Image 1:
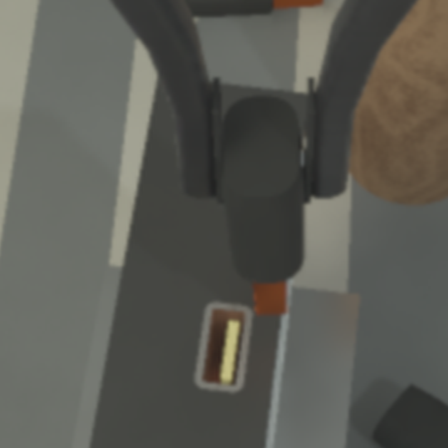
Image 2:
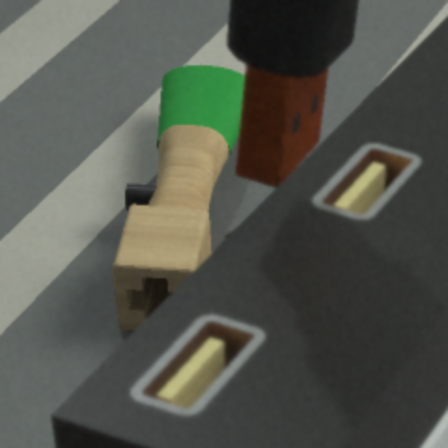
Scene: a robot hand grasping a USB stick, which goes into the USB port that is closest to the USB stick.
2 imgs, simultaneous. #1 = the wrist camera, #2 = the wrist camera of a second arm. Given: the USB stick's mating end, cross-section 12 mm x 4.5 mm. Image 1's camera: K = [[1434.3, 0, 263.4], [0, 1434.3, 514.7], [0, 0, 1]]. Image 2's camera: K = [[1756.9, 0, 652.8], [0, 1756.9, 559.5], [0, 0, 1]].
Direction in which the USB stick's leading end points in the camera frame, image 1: [0.05, 0.30, 0.95]
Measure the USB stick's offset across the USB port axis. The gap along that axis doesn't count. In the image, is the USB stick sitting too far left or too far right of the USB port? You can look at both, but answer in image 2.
Left
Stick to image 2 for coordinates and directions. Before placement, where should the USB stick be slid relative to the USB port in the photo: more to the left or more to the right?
It should be slid more to the right.
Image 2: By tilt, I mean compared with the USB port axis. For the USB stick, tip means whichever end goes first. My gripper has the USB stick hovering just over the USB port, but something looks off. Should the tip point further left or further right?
Further right.
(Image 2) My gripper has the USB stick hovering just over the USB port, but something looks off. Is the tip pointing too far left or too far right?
Too far left.
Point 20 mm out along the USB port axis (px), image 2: (370, 3)
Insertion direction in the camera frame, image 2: [-0.12, 0.72, 0.68]
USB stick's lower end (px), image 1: (272, 277)
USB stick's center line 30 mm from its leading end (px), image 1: (262, 163)
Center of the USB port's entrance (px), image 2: (367, 180)
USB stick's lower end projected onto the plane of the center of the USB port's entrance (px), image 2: (279, 207)
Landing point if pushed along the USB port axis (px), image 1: (270, 298)
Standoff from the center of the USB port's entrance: 5.5 mm
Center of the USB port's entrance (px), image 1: (223, 346)
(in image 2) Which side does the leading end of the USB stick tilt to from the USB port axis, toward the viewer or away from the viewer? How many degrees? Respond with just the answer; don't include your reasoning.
Toward, 4.7 degrees
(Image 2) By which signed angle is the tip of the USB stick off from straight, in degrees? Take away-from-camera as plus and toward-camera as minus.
-4.7°
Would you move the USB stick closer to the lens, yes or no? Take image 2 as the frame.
No
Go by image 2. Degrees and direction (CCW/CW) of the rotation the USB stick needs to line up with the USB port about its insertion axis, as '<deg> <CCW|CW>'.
6.4 CW
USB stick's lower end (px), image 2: (277, 159)
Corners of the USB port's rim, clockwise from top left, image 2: (371, 147), (414, 159), (363, 216), (319, 202)
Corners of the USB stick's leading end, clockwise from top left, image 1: (256, 239), (287, 238), (288, 315), (256, 315)
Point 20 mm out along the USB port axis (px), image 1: (226, 266)
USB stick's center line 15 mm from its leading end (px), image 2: (294, 16)
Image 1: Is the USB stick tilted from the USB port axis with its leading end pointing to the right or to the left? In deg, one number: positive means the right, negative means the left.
+4.7
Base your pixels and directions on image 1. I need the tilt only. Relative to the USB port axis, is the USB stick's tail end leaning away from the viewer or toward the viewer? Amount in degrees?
Toward, 7.1 degrees
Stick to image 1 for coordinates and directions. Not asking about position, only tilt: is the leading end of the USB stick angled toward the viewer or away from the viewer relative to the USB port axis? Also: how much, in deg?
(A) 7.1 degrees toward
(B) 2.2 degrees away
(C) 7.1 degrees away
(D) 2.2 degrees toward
C
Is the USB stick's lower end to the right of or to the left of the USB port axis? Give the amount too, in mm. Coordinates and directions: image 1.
Right, 6.2 mm
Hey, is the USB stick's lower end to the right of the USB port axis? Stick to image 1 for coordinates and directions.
Yes
